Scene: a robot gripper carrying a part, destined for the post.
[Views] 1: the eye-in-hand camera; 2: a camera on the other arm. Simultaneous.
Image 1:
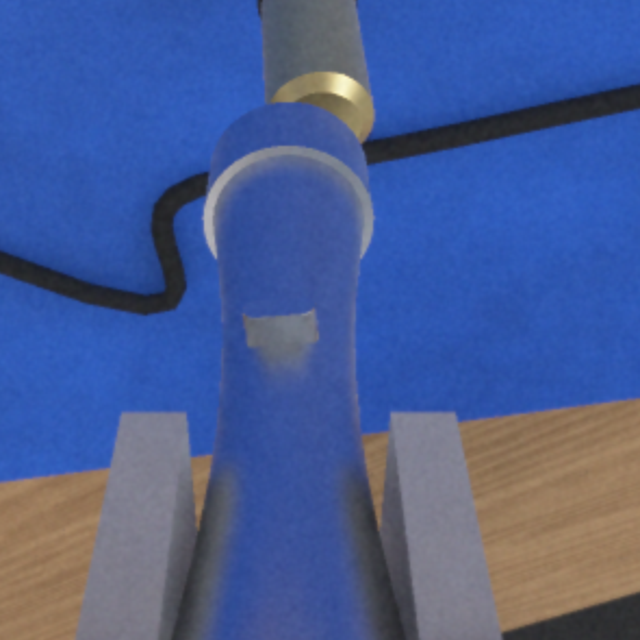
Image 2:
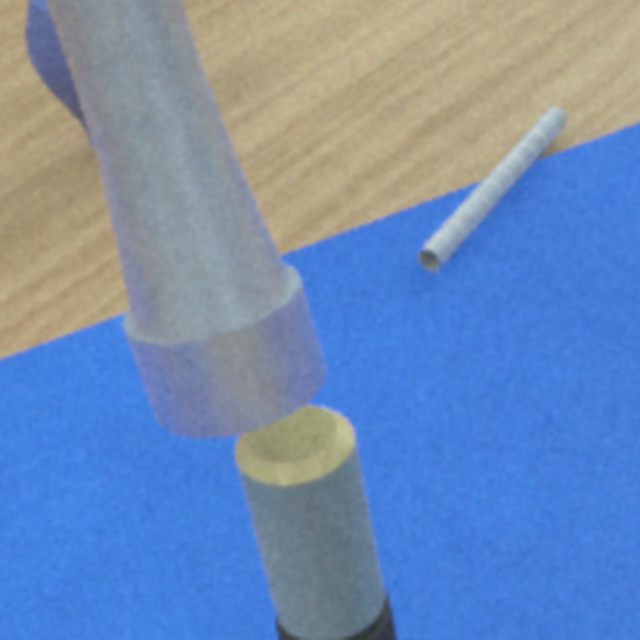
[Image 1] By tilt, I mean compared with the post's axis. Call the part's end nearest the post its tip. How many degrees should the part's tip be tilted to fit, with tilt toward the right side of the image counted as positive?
-2°
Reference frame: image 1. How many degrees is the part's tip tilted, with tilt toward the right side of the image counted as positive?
2°
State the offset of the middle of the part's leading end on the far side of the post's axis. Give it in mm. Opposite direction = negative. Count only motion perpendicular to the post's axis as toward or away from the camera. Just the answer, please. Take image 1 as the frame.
+0.6
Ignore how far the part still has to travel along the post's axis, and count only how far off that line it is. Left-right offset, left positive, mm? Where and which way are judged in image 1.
5.3 mm
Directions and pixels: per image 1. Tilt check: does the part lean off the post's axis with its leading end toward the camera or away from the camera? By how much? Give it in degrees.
Away, 11 deg
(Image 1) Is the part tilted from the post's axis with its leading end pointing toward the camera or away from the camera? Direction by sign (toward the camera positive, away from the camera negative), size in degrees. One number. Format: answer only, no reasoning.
-11
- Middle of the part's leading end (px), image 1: (288, 175)
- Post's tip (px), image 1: (321, 127)
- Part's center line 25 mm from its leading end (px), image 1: (288, 274)
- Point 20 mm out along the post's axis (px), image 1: (331, 218)
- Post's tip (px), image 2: (292, 432)
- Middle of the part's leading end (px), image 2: (241, 393)
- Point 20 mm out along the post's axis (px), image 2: (264, 309)
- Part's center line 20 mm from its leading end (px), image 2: (195, 250)
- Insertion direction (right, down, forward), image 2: [0.08, 0.75, 0.66]
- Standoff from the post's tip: 9.4 mm
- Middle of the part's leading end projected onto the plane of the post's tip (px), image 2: (255, 448)
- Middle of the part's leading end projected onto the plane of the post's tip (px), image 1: (285, 134)
